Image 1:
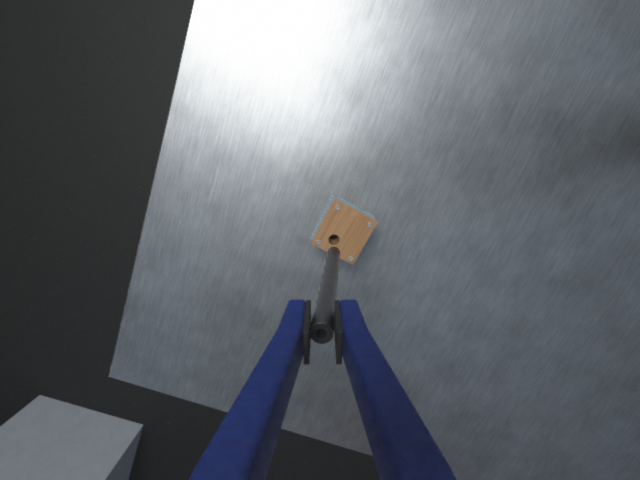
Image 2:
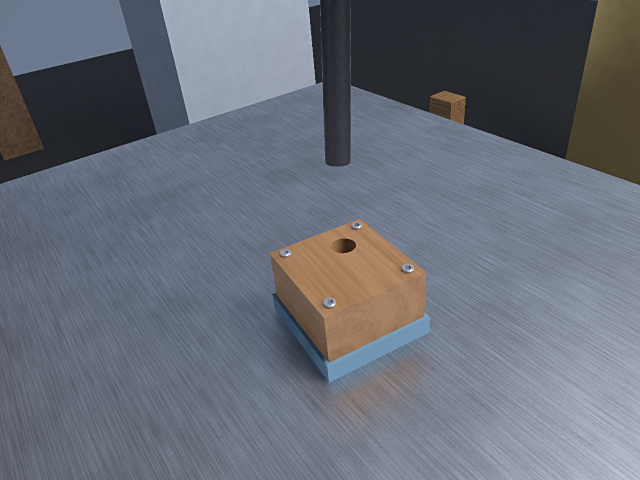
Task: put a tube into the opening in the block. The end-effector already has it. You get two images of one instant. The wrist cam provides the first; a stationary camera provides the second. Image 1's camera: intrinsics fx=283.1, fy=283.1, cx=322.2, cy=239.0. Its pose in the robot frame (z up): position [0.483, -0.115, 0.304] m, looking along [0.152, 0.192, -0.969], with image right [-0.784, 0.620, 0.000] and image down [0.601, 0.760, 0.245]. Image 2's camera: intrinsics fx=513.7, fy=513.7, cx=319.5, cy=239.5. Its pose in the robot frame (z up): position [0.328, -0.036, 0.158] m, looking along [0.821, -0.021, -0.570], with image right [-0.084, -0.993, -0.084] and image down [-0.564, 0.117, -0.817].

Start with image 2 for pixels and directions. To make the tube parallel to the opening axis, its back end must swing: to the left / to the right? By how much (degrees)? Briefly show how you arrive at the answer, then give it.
Tip at [338, 161]
50 mm back along its center line: [335, 33]
If it were straight, that would be at [329, 35]
The difference has a component of 6.9 px to the right
At about 2.77 px/mm, that's 6.9 / 2.77 = 2.5 mm
Its back end leans asin(2.5 / 50) = 3° that way, so its tip points to the left
=> 3° left
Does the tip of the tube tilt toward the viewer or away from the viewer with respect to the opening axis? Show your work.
If it were straight, the tube would be seen about 64° from end-on
It's seen about 67° from end-on
Its back end leans 67 - 64 = 3° away from the viewer, so its tip points toward the viewer
=> Toward
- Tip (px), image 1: [333, 252]
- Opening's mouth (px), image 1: [334, 239]
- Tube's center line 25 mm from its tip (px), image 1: [332, 261]
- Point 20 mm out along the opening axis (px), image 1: [334, 244]
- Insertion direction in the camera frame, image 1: [0.00, -0.25, 0.97]
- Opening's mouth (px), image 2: [343, 245]
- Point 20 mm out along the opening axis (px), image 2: [340, 208]
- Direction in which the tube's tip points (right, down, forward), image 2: [0.03, 0.85, 0.52]
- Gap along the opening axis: 41.5 mm
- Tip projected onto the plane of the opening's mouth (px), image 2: [343, 243]
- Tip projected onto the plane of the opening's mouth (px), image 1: [332, 240]
